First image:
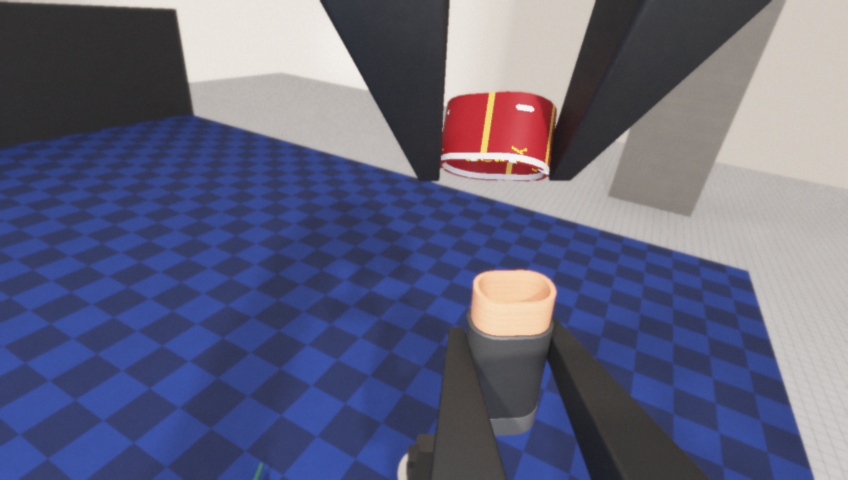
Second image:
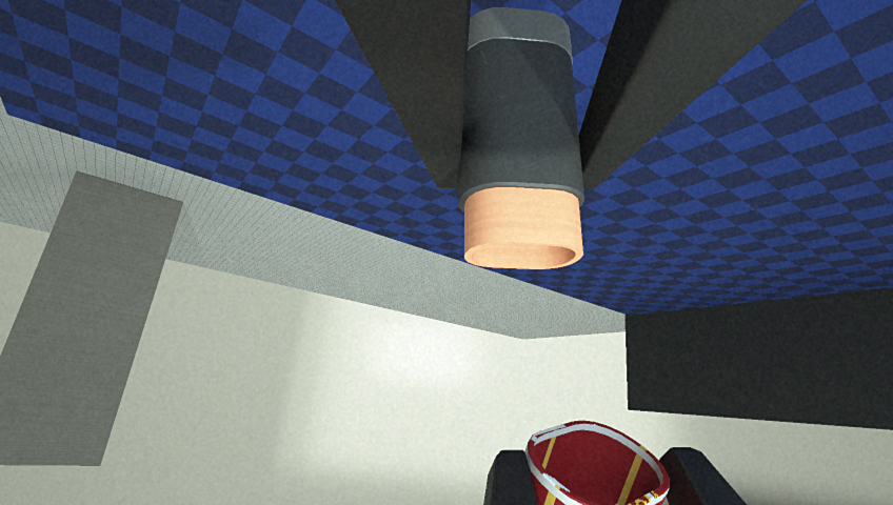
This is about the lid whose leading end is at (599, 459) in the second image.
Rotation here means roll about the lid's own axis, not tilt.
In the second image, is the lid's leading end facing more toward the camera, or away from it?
toward

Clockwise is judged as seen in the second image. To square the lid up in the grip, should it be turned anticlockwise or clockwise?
clockwise

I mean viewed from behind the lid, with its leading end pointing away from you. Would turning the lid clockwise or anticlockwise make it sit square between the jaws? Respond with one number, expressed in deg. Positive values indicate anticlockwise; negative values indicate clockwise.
29

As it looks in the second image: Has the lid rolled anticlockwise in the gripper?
yes

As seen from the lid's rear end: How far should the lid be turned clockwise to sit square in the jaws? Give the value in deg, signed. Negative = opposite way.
-29
